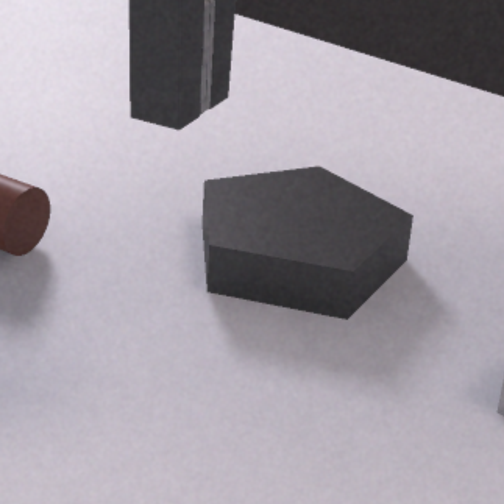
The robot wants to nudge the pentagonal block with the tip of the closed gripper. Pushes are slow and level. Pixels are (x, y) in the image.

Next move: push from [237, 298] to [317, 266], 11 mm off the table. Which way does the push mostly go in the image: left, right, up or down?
right

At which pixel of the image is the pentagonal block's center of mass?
[297, 235]

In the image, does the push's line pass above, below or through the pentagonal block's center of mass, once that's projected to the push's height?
Below it

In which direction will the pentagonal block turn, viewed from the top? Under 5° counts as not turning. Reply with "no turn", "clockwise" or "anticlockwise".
anticlockwise
